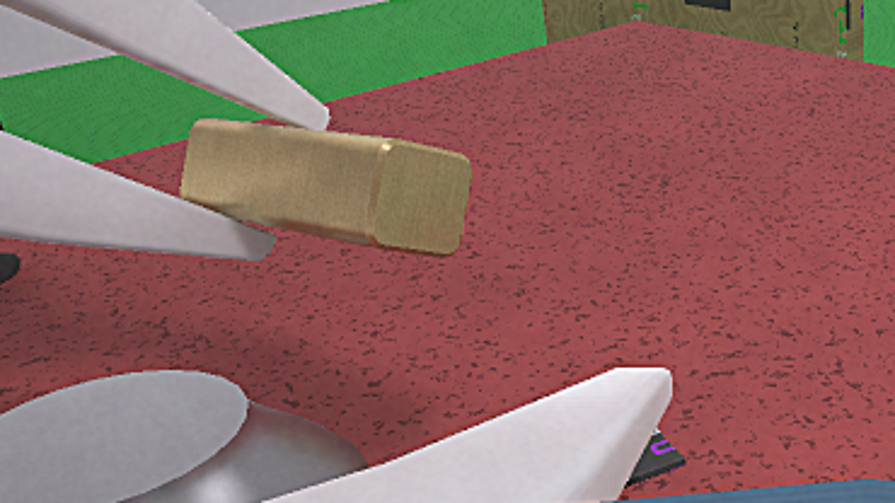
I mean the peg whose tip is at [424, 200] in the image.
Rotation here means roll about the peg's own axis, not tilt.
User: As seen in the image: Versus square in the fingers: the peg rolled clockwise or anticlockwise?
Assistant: Anticlockwise
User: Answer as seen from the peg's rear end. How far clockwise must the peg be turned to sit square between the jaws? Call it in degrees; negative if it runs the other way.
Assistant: -14
